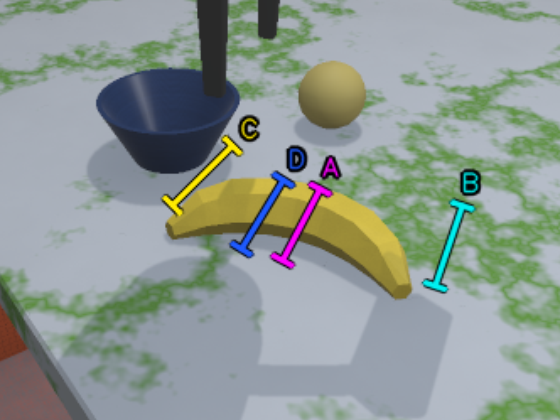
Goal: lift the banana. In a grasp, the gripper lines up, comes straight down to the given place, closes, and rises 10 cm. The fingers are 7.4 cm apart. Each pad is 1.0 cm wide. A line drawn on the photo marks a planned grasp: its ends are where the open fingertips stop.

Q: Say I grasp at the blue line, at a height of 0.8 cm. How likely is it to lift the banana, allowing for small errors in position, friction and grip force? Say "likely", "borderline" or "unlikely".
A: likely
